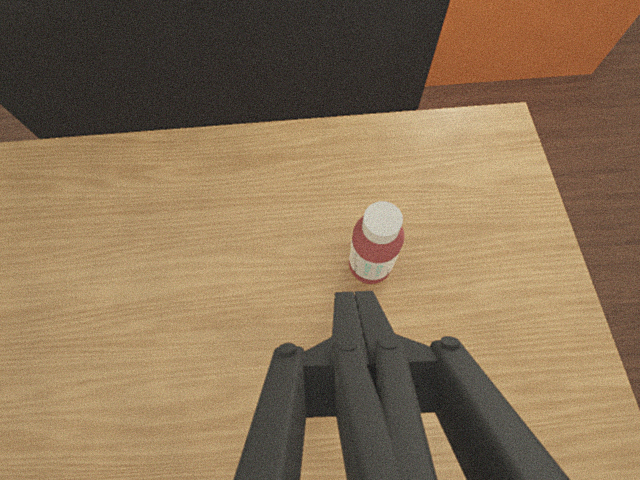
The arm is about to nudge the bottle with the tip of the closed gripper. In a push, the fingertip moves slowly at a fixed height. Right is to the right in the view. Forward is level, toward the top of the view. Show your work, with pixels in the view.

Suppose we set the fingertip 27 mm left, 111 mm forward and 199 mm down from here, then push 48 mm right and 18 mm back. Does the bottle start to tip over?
Center of mass: [375, 246]
Path: [311, 241] to [362, 258]
The push is 10 mm up, and the edge of the base is 21 mm past the center of mass.
Tipping takes table friction over about 2.1, and most tables have less.
Answer: No
